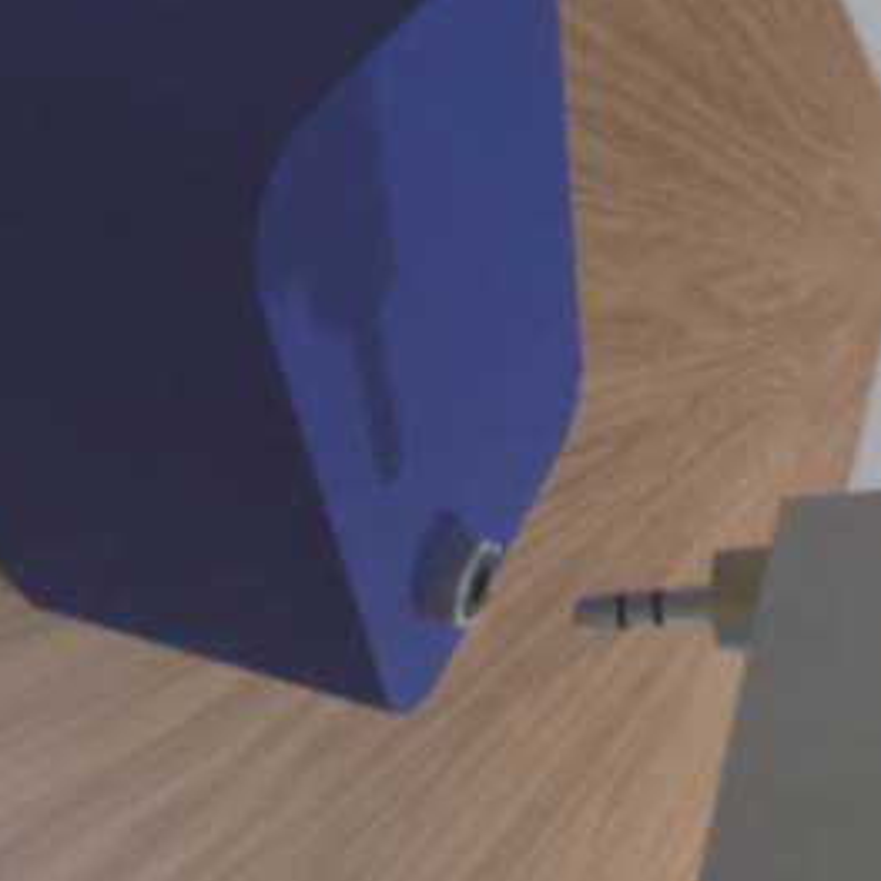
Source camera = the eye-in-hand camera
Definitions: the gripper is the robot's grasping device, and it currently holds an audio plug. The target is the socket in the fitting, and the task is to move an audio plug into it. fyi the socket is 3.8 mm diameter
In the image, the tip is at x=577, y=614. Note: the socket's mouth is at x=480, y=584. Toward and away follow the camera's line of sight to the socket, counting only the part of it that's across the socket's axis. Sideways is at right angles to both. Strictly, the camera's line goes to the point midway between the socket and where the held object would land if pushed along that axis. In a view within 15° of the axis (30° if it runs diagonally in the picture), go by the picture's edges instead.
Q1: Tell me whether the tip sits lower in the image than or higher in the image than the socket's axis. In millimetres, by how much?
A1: 0.2 mm lower
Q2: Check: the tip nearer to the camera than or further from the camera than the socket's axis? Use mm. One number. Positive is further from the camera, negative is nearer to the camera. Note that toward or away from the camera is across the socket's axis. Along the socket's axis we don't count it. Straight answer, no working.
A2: -2.0
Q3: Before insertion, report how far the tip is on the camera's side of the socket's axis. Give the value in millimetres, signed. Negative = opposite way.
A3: +2.0
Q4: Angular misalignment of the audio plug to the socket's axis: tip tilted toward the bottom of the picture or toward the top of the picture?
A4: Down
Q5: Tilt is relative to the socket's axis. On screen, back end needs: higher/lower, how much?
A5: Lower, 19°
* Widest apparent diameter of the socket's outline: 41 px
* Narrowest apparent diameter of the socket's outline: 12 px
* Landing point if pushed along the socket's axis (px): x=473, y=585
